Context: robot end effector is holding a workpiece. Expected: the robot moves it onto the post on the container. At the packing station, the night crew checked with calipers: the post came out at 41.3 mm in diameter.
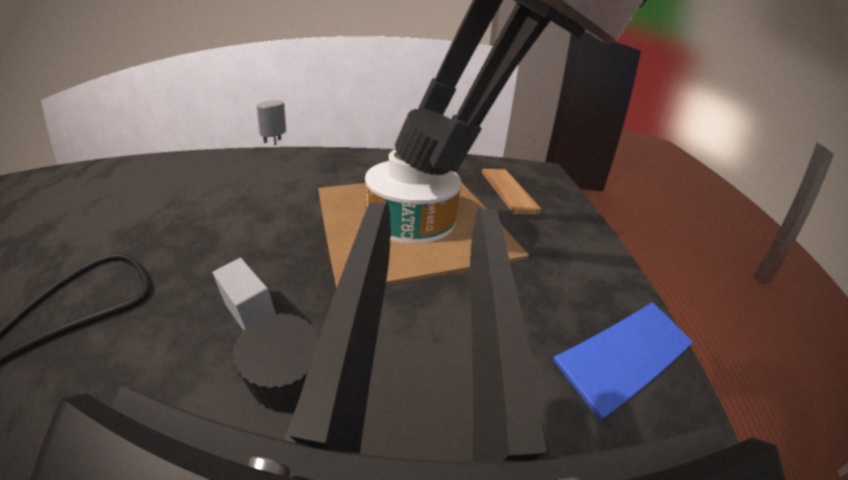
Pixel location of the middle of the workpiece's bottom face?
(423, 155)

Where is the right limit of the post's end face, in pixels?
(439, 157)

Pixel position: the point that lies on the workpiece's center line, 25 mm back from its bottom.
(437, 127)

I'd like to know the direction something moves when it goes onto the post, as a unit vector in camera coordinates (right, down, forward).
[-0.07, 0.81, 0.58]

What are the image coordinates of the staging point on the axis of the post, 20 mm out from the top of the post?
(416, 131)

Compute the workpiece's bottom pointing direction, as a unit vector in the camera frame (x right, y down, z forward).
[-0.39, 0.63, 0.67]

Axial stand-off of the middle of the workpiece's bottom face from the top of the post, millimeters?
8.5 mm

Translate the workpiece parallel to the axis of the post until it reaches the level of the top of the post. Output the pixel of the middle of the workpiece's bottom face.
(422, 165)

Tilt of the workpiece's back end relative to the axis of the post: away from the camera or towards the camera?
Towards

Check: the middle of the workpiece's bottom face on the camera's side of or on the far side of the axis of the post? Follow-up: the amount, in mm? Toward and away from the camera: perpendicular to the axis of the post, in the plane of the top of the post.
Can't tell exactly from this view: probably between 24.0 mm to the camera's side and 14.0 mm to the camera's side. I'd look again from closer, or from another side.
